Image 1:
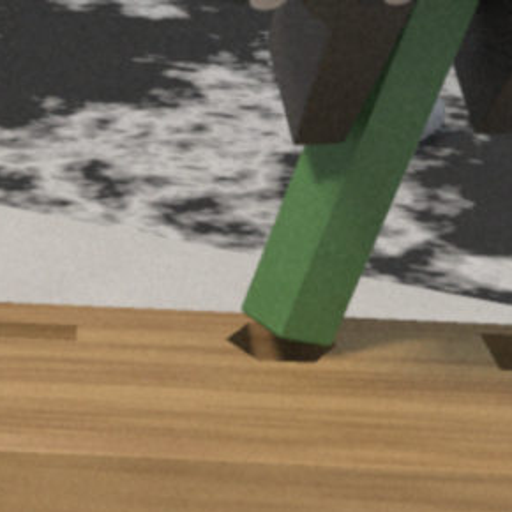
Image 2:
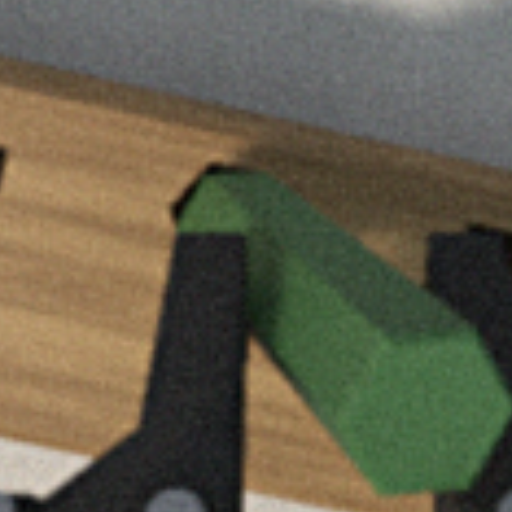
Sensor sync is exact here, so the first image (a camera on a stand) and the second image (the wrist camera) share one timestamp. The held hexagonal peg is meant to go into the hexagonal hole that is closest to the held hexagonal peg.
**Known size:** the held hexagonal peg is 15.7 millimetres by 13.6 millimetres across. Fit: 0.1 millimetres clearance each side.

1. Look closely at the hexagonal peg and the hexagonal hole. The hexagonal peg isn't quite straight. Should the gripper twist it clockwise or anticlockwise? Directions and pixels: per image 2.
clockwise
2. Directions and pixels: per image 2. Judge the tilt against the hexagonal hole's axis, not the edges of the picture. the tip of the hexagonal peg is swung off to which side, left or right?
left
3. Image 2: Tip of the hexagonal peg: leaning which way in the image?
Left
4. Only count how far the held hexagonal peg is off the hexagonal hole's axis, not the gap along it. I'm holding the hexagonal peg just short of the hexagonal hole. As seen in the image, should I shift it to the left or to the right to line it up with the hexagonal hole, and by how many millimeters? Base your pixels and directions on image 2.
To the left, 0.7 mm
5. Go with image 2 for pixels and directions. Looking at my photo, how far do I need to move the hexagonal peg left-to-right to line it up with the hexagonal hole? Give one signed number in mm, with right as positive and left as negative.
-0.7 mm
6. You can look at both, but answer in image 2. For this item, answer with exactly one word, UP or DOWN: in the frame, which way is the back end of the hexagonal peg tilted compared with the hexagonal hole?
DOWN
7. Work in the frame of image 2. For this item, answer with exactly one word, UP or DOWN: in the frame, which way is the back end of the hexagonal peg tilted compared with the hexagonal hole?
DOWN
